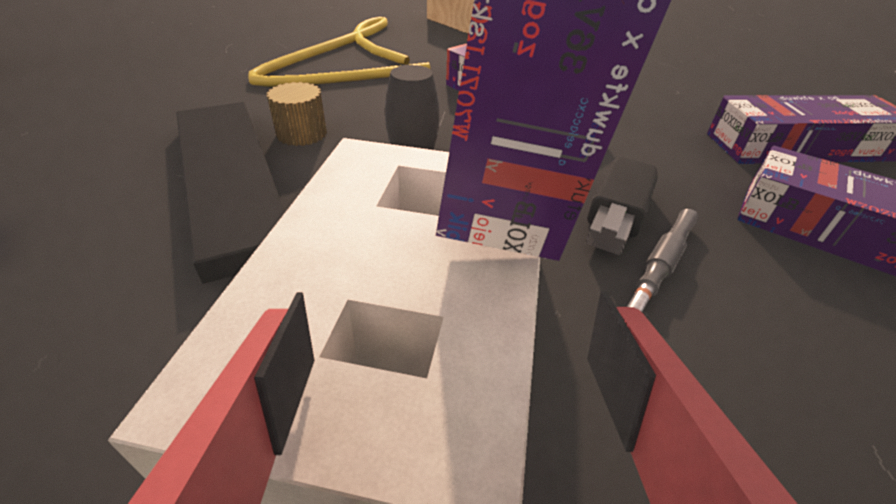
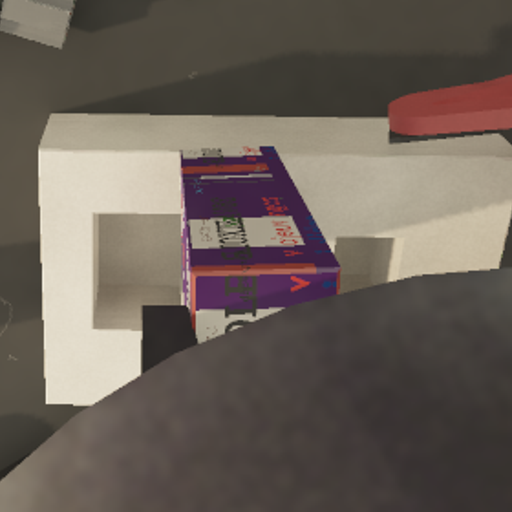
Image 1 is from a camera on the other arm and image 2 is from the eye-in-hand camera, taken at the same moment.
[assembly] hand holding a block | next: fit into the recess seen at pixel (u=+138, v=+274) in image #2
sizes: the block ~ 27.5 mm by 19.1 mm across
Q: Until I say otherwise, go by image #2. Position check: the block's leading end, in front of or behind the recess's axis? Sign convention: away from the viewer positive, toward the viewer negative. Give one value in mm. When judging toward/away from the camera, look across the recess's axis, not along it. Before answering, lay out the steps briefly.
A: Image #2: tip at (226, 212), recess at (138, 274)
Image #1: tip at (499, 223), recess at (439, 192)
Let g be the gap along the axis, d the offset away from image #2's camera, and s the offset to the right in image #2
s ≈ 19.9 mm
In image #2 it looks -13.7 mm out along the axis: 0.43 g + 0.9 d - 0.1 s = -13.7
In image #1 it looks -6.8 mm out along the axis: 0.82 g + 0.06 d - 0.57 s = -6.8
Solving: g = 6.7 mm, d = -16.2 mm
Answer: -16.2
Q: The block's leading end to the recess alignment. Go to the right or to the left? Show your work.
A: Tip at (226, 212), recess at (138, 274)
Gap along the axis ≈ 6.6 mm
Pushed straight in, it lands at (224, 201)
Its miss has a component of 89.4 px to the right
Scale that way ≈ 4.49 px/mm
Offset = 89.4 / 4.49 = 19.9 mm
Answer: left
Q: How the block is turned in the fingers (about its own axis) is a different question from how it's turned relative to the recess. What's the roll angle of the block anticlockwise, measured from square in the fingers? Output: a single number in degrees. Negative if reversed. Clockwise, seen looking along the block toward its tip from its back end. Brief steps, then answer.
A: Across its tip, its midline runs from (183, 213) to (269, 210)
Square in the fingers, that would run from (183, 211) to (269, 213)
So it's rolled about 3° anticlockwise
Answer: 3
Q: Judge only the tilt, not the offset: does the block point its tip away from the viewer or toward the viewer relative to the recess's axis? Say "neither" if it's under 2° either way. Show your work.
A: If it were straight, the block would be seen about 22° from end-on
It's seen about 16° from end-on
Its back end leans 22 - 16 = 6° toward the viewer, so its tip points away from the viewer
Answer: away
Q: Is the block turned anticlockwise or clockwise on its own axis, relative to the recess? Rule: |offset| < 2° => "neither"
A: anticlockwise
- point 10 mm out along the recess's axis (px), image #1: (440, 160)
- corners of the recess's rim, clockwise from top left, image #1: (398, 165), (496, 179), (486, 223), (375, 206)
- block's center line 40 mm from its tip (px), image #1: (548, 47)
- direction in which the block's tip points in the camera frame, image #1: [-0.14, 0.73, 0.67]
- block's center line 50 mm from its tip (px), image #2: (246, 295)
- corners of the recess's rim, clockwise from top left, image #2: (92, 212), (188, 214), (182, 331), (92, 329)
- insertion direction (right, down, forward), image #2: [0.06, -0.48, 0.87]
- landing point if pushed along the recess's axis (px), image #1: (496, 244)
